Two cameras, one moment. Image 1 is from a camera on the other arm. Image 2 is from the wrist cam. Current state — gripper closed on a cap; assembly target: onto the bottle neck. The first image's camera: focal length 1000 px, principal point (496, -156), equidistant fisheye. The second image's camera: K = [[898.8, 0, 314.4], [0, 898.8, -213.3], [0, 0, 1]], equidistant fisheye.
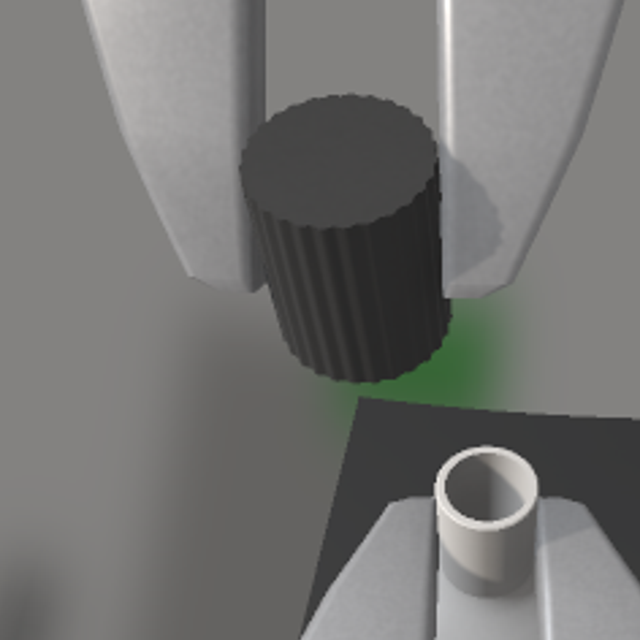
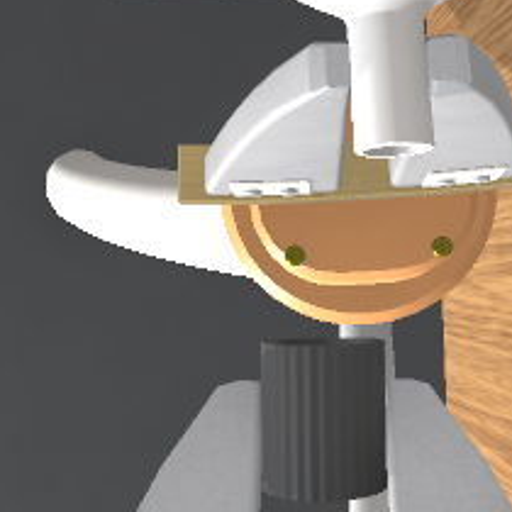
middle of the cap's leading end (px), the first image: (365, 315)
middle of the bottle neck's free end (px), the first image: (487, 486)
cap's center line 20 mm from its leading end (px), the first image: (338, 162)
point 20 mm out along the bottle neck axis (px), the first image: (487, 384)
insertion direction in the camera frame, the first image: [-0.01, 0.92, 0.39]
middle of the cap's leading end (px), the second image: (322, 341)
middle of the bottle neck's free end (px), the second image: (394, 150)
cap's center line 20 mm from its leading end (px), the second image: (324, 482)
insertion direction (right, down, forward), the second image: [-0.04, -0.84, 0.54]
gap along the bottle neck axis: 26.5 mm
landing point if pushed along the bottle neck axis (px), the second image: (313, 151)
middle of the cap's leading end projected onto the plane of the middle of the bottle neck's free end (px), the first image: (384, 460)
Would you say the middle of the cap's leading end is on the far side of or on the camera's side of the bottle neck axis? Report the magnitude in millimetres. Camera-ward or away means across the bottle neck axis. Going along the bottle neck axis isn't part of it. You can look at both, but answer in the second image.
camera's side, 3.7 mm
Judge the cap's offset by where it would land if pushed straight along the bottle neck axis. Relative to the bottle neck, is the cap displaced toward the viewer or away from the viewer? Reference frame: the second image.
Toward the viewer
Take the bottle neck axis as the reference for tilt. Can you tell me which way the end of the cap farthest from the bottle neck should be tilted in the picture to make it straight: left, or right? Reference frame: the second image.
Right
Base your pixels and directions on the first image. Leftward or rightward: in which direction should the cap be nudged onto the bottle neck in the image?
Rightward
